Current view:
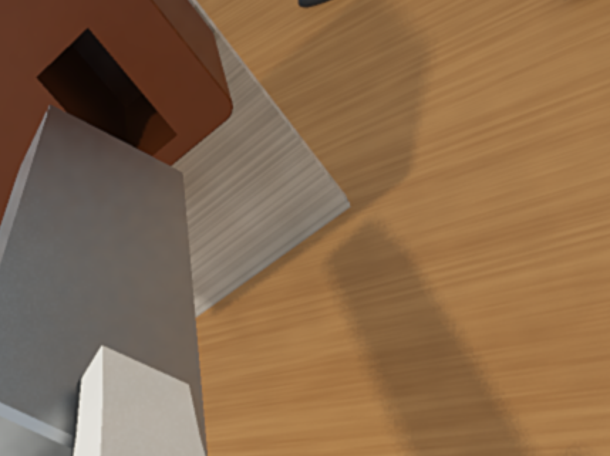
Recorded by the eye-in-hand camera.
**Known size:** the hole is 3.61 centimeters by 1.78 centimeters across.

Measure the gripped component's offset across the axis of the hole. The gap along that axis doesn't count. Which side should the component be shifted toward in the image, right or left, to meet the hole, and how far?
Right, 0.7 mm

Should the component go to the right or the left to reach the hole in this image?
The right

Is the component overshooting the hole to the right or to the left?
left

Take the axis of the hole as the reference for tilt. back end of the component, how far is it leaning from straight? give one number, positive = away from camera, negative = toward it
-3°

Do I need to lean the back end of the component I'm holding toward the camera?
No.

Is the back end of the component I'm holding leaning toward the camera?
Yes.

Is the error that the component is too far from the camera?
Yes

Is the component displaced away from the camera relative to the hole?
Yes

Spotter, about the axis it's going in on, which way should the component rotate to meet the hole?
Clockwise

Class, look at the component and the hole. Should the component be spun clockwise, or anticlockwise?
clockwise

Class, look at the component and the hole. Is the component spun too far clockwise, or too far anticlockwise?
anticlockwise
